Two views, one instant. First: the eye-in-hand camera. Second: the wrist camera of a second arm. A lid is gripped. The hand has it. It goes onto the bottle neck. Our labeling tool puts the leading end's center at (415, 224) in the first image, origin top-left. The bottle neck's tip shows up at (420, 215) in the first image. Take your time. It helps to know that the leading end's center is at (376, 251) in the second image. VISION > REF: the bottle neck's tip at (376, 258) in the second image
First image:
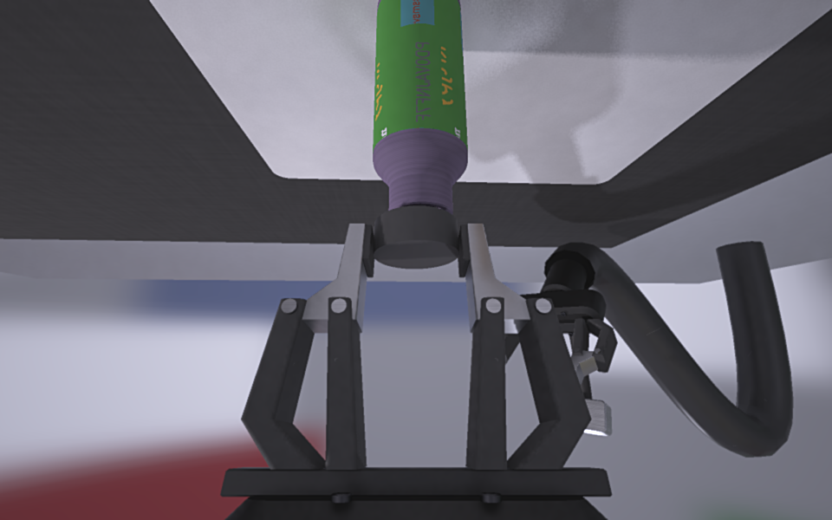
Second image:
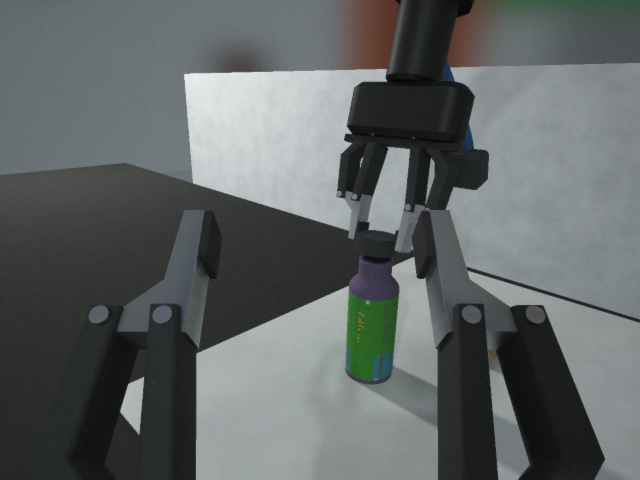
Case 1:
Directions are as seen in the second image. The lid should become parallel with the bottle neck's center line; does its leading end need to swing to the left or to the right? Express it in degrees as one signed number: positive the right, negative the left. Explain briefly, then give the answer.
Leading end at (376, 251)
10 mm back along its center line: (377, 238)
If it were straight, that would be at (376, 239)
The difference has a component of 0.8 px to the right
At about 1.33 px/mm, that's 0.8 / 1.33 = 0.6 mm
Its back end leans asin(0.6 / 10) = 3° that way, so its leading end points to the left
So: 3
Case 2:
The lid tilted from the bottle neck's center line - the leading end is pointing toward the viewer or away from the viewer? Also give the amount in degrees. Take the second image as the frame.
4° toward
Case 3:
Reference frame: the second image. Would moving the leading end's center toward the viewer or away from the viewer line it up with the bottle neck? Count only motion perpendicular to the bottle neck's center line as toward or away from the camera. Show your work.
The second image: leading end at (376, 251), bottle neck at (376, 258)
The first image: leading end at (415, 224), bottle neck at (420, 215)
Let g be the gap along the axis, d the offset away from the second image's camera, and s the offset to the right in the second image
s ≈ -0.4 mm
In the second image it looks 5.6 mm out along the axis: 0.93 g + 0.36 d = 5.6
In the first image it looks 3.5 mm out along the axis: 0.93 g - 0.31 d - 0.19 s = 3.5
Solving: g = 4.8 mm, d = 3.2 mm
So: Toward
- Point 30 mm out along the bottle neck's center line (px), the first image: (421, 291)
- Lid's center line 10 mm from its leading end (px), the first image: (416, 249)
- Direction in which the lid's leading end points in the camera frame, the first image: [-0.02, -0.94, 0.34]
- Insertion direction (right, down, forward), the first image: [-0.01, -0.97, 0.25]
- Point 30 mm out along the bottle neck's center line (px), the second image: (378, 220)
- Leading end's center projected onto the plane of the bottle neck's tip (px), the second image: (375, 257)
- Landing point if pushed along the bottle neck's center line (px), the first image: (415, 213)
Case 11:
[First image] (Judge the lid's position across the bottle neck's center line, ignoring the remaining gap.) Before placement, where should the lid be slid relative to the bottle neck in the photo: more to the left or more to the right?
It should be slid more to the right.
